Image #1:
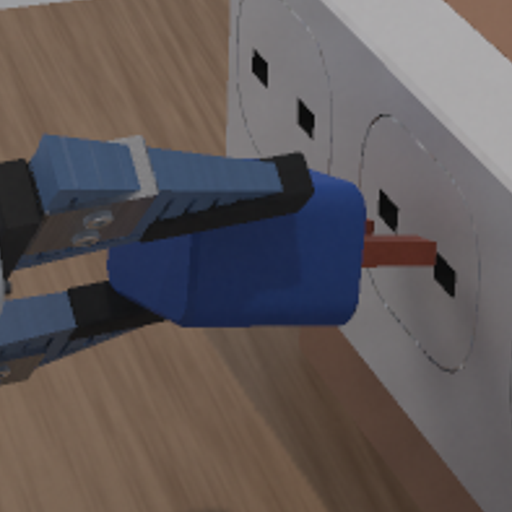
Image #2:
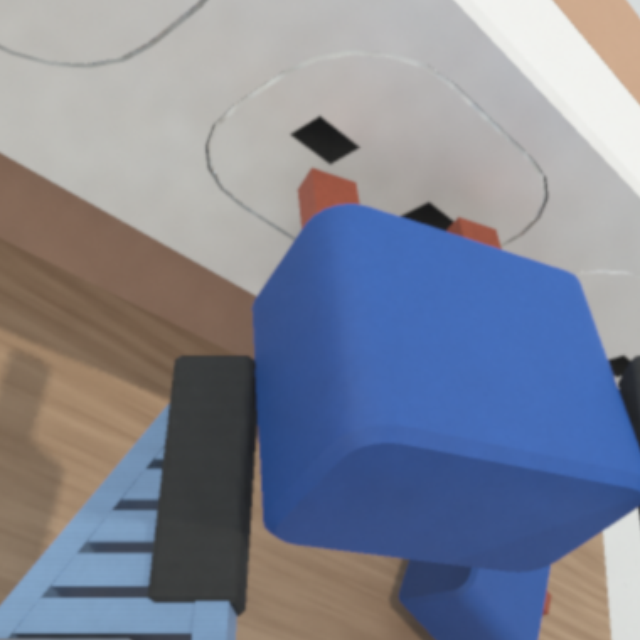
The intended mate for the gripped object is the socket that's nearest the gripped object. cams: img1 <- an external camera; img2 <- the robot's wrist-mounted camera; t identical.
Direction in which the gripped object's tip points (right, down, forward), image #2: [-0.11, -0.78, 0.62]
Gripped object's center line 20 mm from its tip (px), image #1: [287, 240]

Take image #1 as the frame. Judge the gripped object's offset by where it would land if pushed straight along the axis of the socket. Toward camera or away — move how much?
2 mm away from the camera.

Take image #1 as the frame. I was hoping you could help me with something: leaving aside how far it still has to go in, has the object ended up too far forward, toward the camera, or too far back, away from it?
forward
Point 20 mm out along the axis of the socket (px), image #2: [380, 311]
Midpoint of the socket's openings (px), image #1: [415, 242]
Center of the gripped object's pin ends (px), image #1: [396, 239]
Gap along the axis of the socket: 4 mm
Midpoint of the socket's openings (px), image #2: [381, 183]

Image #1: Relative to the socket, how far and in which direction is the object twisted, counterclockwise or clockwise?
It's twisted 20° counterclockwise.
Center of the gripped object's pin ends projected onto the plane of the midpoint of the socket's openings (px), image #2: [400, 181]
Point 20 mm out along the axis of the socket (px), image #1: [305, 264]
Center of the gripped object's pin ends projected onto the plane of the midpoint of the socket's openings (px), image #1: [420, 235]
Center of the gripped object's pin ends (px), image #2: [400, 207]

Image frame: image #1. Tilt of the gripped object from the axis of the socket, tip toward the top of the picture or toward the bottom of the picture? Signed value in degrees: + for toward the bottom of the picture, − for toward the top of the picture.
10

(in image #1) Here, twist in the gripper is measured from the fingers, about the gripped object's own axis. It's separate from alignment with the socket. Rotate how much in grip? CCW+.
+29°

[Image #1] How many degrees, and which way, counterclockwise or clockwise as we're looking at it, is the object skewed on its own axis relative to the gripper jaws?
29 degrees clockwise
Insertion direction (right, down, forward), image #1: [0.96, -0.20, 0.21]
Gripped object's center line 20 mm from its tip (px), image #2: [424, 326]

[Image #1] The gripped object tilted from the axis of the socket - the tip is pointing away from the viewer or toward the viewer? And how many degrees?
5° away

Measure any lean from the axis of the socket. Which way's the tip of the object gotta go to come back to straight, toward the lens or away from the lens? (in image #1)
Toward
